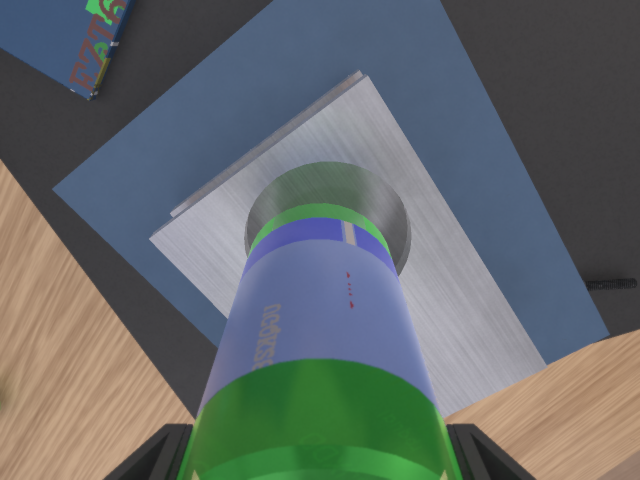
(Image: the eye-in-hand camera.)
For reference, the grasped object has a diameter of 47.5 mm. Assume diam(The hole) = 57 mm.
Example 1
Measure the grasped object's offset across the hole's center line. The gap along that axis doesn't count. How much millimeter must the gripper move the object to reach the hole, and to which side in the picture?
3.3 mm to the right
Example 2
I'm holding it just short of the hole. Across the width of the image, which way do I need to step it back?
To the right.
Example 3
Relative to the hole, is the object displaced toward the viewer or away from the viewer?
Away from the viewer
